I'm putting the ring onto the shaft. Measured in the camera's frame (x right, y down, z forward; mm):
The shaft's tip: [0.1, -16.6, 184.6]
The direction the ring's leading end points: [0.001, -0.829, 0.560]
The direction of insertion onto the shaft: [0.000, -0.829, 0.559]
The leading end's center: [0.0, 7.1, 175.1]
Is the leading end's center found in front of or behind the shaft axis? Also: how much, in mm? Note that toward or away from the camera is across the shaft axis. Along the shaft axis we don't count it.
Behind, 5 mm

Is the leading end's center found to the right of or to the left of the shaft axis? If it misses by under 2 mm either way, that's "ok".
ok

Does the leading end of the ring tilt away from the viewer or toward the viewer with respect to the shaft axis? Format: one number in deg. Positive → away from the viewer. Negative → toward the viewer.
0
